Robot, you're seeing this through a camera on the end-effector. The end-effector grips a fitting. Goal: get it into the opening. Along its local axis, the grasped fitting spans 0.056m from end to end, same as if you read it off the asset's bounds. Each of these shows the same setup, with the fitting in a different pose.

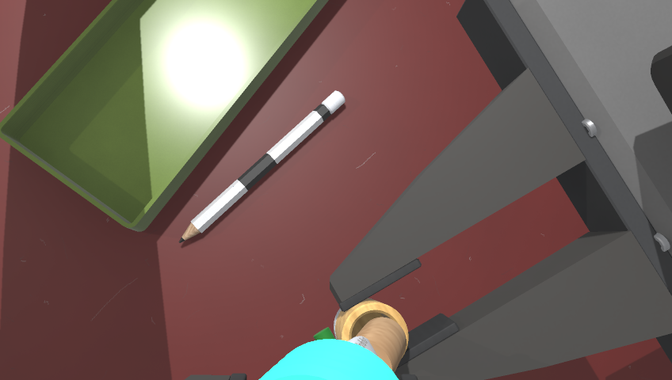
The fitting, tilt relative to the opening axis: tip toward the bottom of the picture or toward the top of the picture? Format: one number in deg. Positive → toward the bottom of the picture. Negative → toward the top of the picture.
-9

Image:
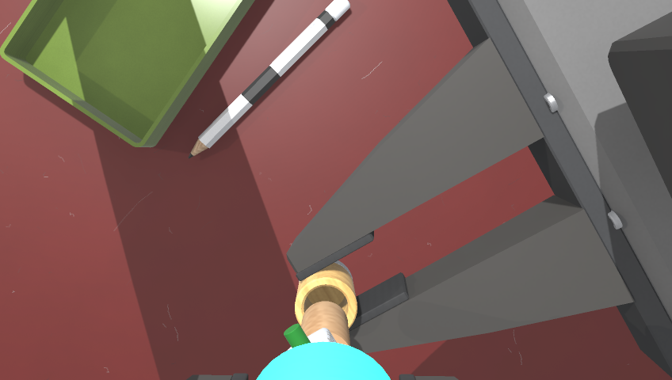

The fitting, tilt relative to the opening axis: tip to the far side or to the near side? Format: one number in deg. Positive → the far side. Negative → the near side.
0

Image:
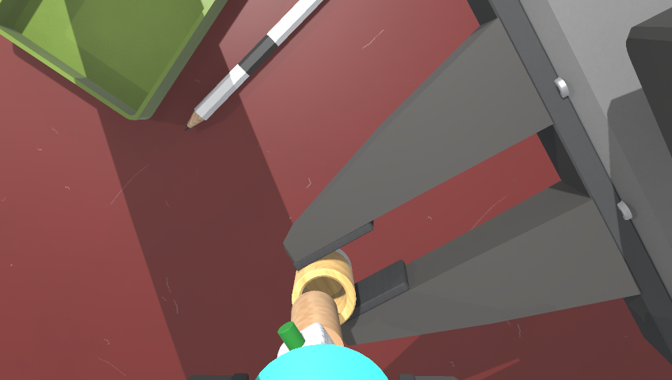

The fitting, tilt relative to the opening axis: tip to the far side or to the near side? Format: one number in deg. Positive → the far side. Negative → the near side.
0

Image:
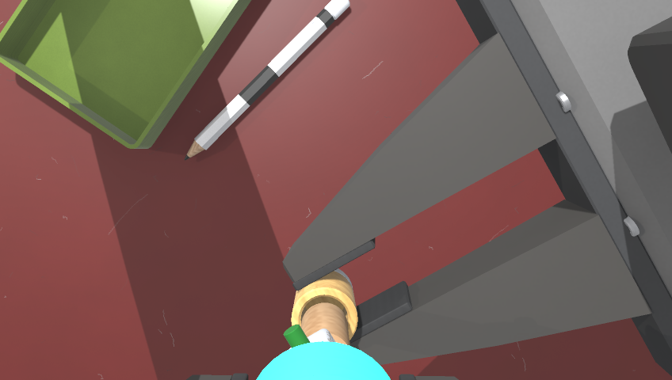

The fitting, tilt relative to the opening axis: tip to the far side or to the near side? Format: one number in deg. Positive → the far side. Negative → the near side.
0

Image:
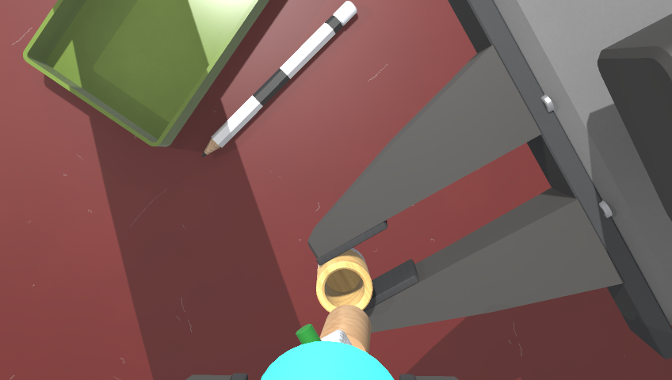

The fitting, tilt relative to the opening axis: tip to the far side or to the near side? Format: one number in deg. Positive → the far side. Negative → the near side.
1
